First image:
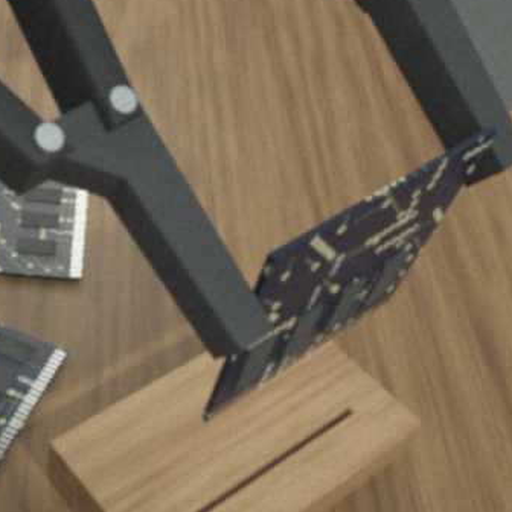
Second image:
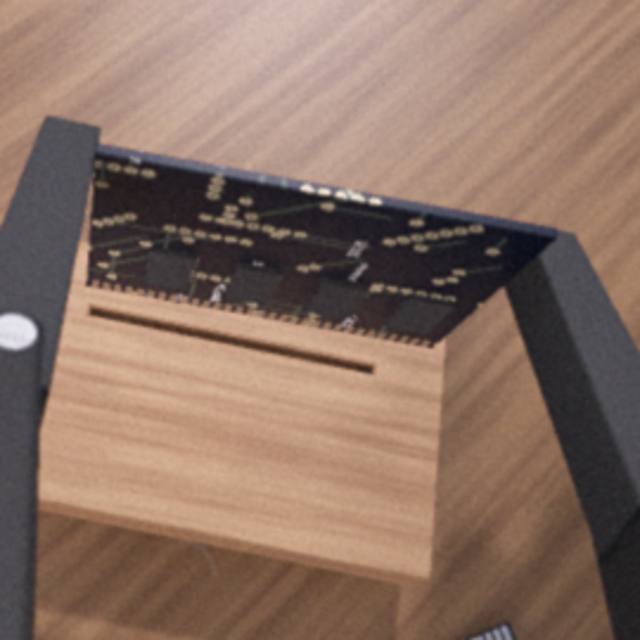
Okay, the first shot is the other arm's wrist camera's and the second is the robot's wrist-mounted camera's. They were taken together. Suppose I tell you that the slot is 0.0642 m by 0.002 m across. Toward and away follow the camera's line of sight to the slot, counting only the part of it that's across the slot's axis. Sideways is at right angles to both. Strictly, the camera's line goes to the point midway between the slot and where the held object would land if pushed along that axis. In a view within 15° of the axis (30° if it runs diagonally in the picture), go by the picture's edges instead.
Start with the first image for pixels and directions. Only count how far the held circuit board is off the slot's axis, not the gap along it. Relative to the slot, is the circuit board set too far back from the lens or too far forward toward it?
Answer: Too far back from the lens, 2.6 mm.
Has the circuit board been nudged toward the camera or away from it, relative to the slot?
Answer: Away from it
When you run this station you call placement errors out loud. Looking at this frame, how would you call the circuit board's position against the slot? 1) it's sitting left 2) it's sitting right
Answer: 1
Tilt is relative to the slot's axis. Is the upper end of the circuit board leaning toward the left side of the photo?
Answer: No
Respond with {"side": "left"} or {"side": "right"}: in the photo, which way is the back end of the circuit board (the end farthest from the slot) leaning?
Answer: {"side": "right"}
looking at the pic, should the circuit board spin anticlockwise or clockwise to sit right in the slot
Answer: clockwise
